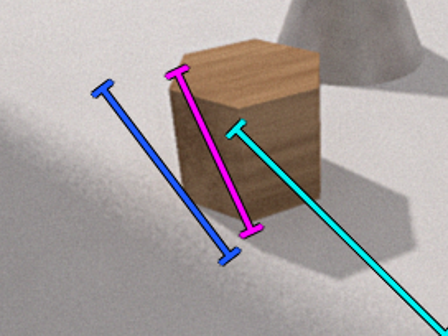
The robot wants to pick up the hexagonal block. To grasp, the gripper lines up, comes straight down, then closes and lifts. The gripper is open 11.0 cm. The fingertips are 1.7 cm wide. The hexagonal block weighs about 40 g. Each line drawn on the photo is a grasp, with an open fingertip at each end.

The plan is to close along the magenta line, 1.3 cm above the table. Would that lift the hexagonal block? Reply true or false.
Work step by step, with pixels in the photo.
Open fingertips: (177, 72) and (251, 231)
Way in: clear.
The fingers overlap it by 2.6 cm from their tips.
Width at the pads: 4.4 cm
Once gripped, the pads press on it head-on.
Weight: about 40 g
Center of mass: (251, 126), 1.4 cm horizontally from the middle of where it's gripped
The pads can hold that.
Answer: true
